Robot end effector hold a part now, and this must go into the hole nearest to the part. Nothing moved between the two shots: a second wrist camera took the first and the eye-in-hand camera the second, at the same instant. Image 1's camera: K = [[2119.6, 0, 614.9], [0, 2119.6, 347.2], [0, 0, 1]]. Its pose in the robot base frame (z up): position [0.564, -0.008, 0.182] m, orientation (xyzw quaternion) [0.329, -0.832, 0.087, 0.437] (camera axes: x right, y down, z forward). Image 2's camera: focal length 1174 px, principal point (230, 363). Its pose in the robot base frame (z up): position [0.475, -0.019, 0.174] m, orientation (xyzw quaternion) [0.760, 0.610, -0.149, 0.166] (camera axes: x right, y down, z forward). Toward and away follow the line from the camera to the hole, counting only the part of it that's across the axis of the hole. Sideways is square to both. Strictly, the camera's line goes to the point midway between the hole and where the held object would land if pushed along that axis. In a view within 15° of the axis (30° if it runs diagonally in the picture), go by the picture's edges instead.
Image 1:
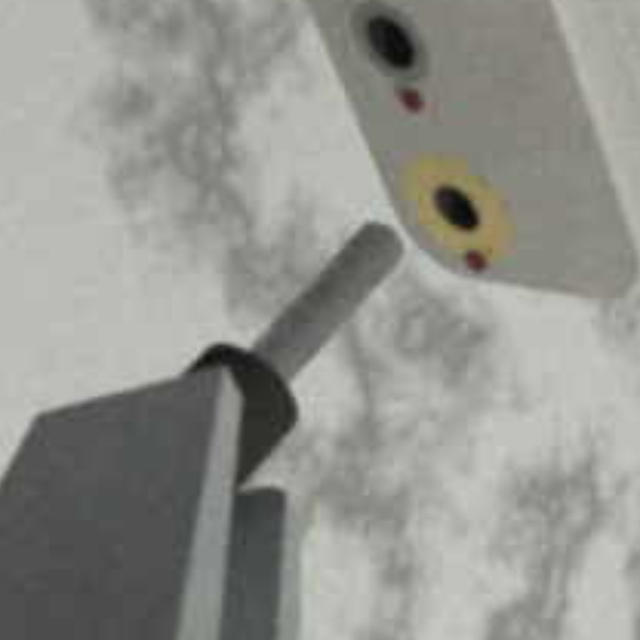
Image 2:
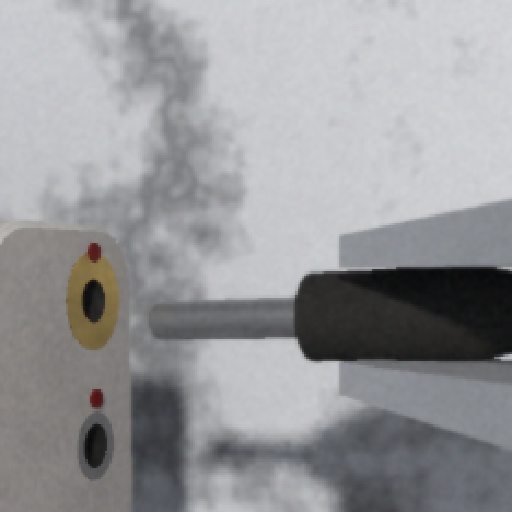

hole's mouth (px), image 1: (456, 208)
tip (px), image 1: (386, 236)
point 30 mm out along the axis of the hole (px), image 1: (209, 445)
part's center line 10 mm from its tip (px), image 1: (313, 318)
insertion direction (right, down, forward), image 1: [0.55, -0.61, 0.57]
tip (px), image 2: (155, 320)
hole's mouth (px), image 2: (93, 300)
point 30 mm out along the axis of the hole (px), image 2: (364, 301)
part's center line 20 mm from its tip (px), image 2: (332, 316)
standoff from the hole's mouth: 7 mm
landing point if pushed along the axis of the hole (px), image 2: (97, 320)
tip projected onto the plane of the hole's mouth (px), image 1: (440, 186)
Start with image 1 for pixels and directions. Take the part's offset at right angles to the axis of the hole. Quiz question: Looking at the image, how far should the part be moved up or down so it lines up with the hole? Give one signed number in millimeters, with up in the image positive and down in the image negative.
-2 mm
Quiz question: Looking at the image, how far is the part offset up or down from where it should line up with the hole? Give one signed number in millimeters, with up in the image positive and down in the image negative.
+2 mm
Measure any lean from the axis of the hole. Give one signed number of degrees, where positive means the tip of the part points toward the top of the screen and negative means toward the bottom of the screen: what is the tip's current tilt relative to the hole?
3.7
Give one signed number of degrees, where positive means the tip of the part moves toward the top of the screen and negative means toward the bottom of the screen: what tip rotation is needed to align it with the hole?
-3.7
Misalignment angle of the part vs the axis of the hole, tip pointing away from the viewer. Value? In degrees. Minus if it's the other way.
1.9
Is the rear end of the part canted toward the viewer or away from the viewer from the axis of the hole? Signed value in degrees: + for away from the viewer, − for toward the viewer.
-1.9
